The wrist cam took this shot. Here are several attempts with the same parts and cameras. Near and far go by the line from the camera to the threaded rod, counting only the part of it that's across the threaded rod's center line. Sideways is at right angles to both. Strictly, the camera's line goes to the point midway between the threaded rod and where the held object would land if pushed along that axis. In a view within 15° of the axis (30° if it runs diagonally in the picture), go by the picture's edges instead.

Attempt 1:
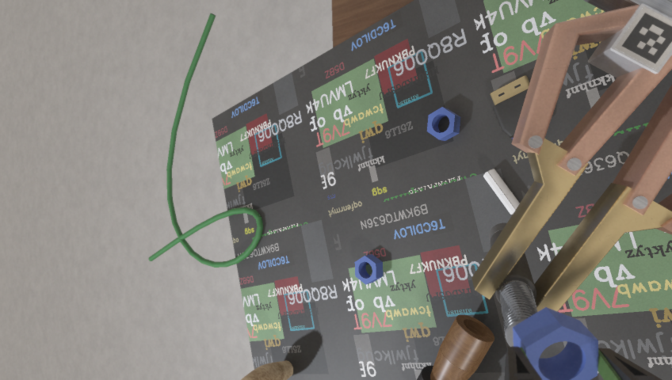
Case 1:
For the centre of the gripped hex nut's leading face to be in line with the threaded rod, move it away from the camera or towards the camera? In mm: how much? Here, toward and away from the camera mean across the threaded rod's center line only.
Away, 4 mm
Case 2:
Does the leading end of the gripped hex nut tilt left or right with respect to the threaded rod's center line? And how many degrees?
Left, 14°
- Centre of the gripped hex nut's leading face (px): (545, 339)
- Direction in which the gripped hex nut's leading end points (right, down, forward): [0.03, -0.26, 0.97]

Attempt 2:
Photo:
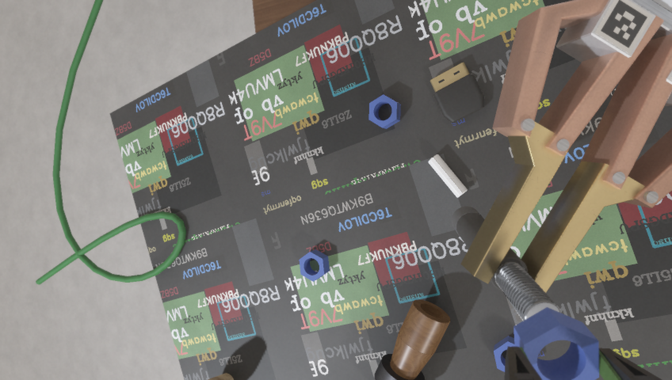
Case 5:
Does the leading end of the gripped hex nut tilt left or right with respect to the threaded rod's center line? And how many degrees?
Right, 2°
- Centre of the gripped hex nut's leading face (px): (547, 340)
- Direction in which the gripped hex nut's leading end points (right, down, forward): [0.11, -0.21, 0.97]

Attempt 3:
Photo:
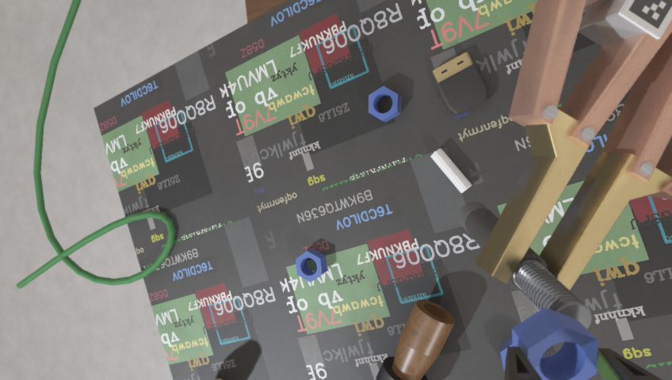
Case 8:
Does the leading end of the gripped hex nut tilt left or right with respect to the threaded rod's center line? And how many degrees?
Left, 2°
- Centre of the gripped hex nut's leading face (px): (543, 339)
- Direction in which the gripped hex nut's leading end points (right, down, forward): [-0.05, -0.27, 0.96]

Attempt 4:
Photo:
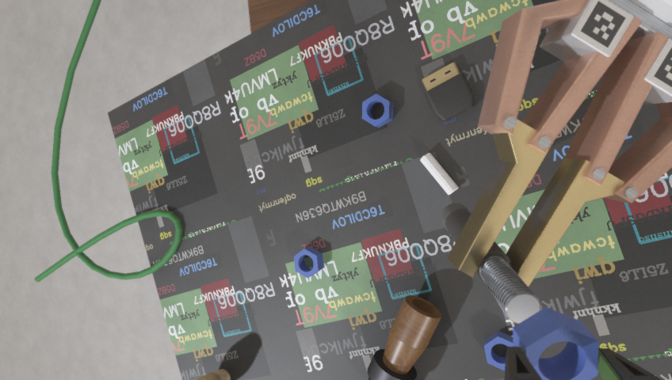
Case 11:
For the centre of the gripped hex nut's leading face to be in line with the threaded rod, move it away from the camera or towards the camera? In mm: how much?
0 mm
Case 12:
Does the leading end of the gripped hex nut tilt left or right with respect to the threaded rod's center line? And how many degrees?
0°
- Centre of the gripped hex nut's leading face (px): (545, 339)
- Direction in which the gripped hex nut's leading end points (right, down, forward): [0.03, -0.26, 0.97]

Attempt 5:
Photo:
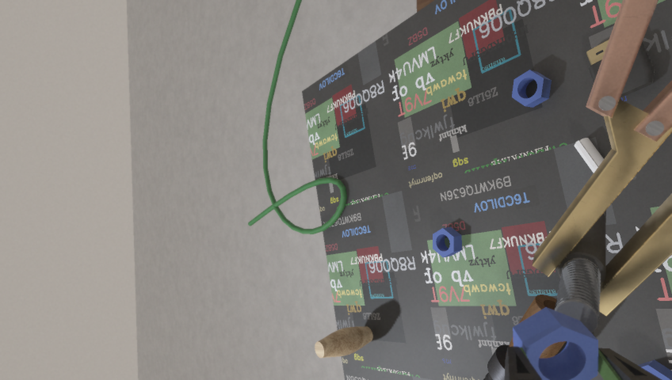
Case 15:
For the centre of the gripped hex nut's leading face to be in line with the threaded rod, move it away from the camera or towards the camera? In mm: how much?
Towards, 7 mm
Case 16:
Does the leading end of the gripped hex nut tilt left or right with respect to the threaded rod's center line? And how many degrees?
Left, 29°
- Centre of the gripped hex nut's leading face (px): (545, 339)
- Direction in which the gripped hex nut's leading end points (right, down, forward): [0.03, -0.26, 0.97]

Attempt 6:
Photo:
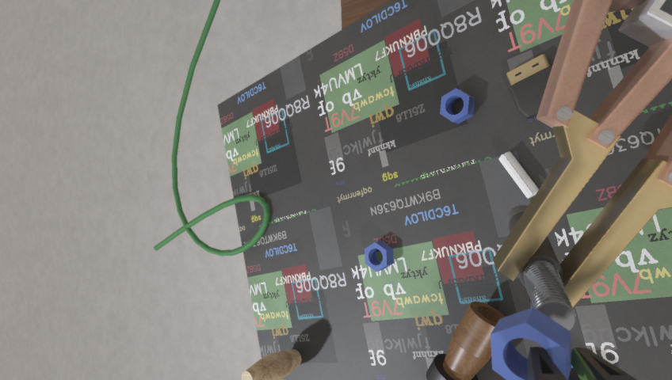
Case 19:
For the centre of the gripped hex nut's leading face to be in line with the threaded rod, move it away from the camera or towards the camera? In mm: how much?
Towards, 3 mm
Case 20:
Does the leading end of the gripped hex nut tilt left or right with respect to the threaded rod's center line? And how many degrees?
Right, 16°
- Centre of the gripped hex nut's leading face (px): (534, 341)
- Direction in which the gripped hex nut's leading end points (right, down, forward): [0.57, -0.21, 0.80]

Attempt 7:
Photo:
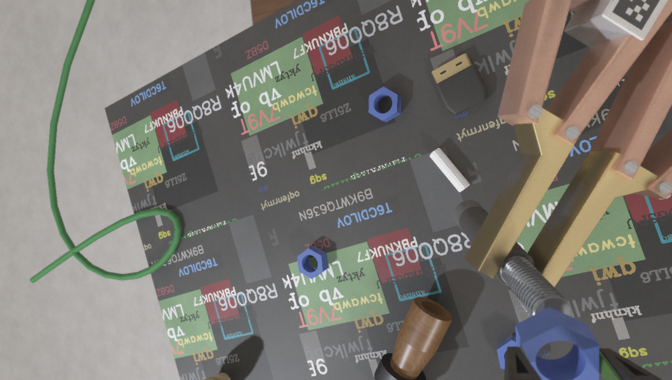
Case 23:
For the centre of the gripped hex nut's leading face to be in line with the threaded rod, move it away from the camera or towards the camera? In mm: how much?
Towards, 2 mm
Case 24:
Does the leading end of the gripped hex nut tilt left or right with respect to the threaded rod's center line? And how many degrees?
Right, 7°
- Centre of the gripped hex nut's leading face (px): (550, 340)
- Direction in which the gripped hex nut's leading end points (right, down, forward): [0.19, -0.24, 0.95]

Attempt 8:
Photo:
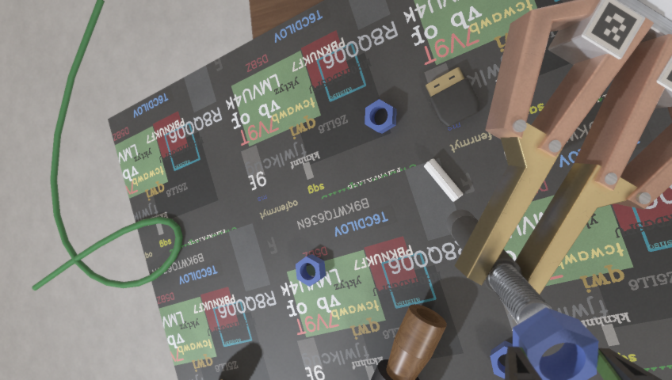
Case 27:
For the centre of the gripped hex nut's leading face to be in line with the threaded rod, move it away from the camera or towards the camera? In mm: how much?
Away, 2 mm
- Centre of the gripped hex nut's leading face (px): (544, 338)
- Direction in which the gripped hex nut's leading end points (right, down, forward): [-0.02, -0.31, 0.95]
